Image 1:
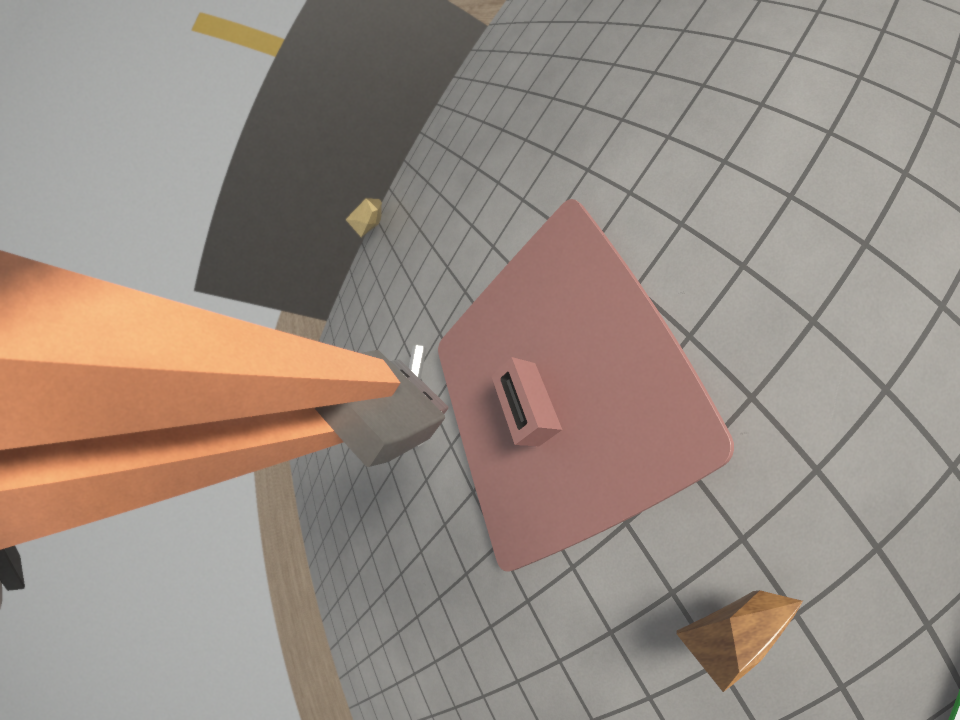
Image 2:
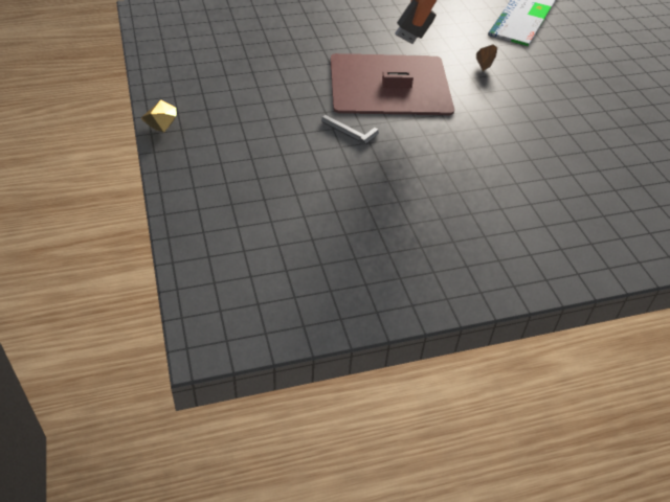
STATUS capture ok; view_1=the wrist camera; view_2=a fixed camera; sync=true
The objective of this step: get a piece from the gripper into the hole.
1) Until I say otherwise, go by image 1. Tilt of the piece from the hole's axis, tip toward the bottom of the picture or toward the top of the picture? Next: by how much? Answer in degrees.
up, 16 degrees
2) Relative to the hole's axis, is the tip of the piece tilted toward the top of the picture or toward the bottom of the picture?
up
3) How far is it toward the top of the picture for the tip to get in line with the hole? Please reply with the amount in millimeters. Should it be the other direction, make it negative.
+1.0
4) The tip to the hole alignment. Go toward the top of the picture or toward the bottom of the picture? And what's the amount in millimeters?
up, 1.0 mm
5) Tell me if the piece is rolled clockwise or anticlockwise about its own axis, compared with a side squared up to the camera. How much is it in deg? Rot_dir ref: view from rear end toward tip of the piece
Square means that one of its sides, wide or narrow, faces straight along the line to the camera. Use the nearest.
anticlockwise, 31 degrees
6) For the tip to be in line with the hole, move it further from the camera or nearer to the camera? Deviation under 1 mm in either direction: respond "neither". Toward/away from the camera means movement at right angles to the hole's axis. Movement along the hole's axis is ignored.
neither
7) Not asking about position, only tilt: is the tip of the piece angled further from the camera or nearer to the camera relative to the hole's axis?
further
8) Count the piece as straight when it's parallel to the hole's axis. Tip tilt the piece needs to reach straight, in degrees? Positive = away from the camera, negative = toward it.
-28°
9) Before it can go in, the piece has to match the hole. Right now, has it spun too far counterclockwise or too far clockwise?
counterclockwise
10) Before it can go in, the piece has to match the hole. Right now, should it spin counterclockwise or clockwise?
clockwise
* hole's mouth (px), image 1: (513, 400)
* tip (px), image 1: (419, 387)
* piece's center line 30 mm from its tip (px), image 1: (348, 412)
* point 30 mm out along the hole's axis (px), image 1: (438, 387)
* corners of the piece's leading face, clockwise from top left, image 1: (398, 358), (449, 407), (441, 418), (391, 369)
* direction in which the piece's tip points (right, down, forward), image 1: [0.41, -0.16, 0.90]
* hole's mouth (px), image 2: (398, 73)
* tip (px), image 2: (403, 39)
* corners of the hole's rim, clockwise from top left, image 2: (386, 71), (409, 72), (409, 75), (387, 74)
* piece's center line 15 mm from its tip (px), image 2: (413, 24)
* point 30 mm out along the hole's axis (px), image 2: (402, 44)
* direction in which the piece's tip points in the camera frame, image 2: [-0.53, 0.72, 0.45]
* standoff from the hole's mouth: 36.0 mm
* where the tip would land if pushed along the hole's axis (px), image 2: (399, 74)
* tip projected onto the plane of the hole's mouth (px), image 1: (512, 402)
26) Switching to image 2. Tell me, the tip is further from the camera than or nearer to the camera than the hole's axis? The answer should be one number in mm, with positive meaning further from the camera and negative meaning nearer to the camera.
-0.6
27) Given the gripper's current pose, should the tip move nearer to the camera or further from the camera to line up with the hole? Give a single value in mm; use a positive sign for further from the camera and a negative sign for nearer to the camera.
+0.6
